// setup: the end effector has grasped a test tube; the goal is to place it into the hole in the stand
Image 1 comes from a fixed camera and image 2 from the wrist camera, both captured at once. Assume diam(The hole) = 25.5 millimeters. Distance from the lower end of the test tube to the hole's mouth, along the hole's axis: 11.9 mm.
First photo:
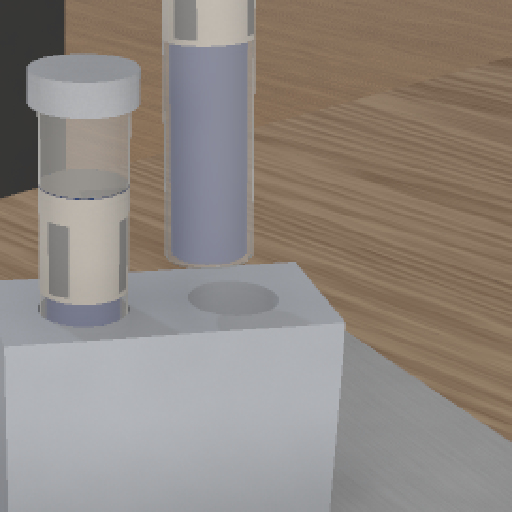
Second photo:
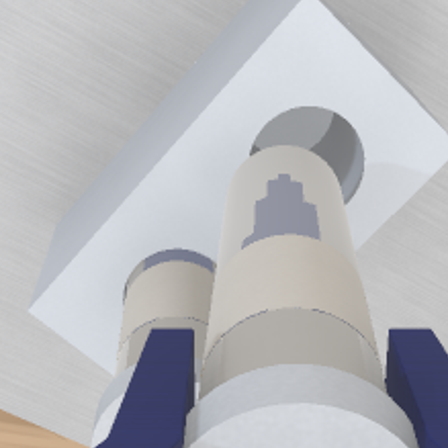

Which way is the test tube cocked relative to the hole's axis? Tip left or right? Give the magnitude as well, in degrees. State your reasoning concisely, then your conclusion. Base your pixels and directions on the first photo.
Tip at (209, 257)
50 mm back along its center line: (208, 74)
If it were straight, that would be at (216, 77)
The difference has a component of 7.8 px left
At about 3.81 px/mm, that's 7.8 / 3.81 = 2.0 mm
Its back end leans asin(2.0 / 50) = 2° that way, so its tip points right
Answer: right, 2°

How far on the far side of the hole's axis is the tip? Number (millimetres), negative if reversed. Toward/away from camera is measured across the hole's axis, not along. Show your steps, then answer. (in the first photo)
The first photo: tip at (209, 257), hole at (233, 298)
The second photo: tip at (283, 202), hole at (306, 165)
Let g be the gap along the axis, d the offset away from the first photo's camera, and s the offset to the right in the first photo
s ≈ -7.2 mm
In the first photo it looks 10.8 mm out along the axis: 0.93 g + 0.37 d = 10.8
In the second photo it looks 5.4 mm out along the axis: 0.3 g - 0.94 d - 0.18 s = 5.4
Solving: g = 11.8 mm, d = -0.6 mm
Answer: -0.6

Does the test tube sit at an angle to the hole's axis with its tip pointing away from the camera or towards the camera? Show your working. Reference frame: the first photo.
Tip at (209, 257)
50 mm back along its center line: (208, 74)
If it were straight, that would be at (216, 77)
The difference has a component of 3.3 px away from the camera
At about 0.99 px/mm, that's 3.3 / 0.99 = 3.3 mm
Its back end leans asin(3.3 / 50) = 4° that way, so its tip points towards the camera
Answer: towards

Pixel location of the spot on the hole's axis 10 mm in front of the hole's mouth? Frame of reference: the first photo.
(234, 264)

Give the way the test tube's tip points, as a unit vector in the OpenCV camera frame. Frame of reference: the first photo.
[0.03, 0.91, 0.41]

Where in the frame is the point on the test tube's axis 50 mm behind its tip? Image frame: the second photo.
(287, 288)

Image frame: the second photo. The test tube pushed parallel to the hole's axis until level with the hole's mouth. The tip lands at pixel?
(279, 185)

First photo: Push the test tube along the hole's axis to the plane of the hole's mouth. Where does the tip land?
(207, 298)
